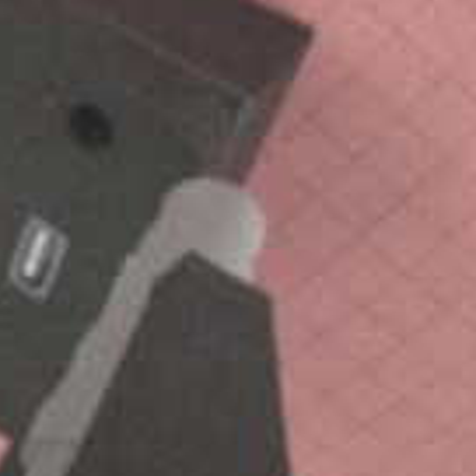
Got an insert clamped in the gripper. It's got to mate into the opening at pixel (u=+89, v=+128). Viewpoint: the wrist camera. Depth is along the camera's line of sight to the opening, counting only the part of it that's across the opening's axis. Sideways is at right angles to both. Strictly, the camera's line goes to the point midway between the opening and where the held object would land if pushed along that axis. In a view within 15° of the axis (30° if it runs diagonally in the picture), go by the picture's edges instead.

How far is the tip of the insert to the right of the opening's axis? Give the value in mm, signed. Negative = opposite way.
19.0

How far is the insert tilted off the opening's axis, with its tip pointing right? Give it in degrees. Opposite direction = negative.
-8

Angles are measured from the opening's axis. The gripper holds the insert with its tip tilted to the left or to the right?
The tip is tilted to the left.

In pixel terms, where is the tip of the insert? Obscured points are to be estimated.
(223, 199)

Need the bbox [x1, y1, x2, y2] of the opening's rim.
[66, 103, 114, 153]

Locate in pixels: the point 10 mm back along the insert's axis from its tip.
(205, 240)

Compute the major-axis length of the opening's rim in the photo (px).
54

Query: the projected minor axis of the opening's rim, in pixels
43

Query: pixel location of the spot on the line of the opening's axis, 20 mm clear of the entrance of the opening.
(13, 178)

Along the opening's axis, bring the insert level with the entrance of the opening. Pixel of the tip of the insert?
(227, 193)
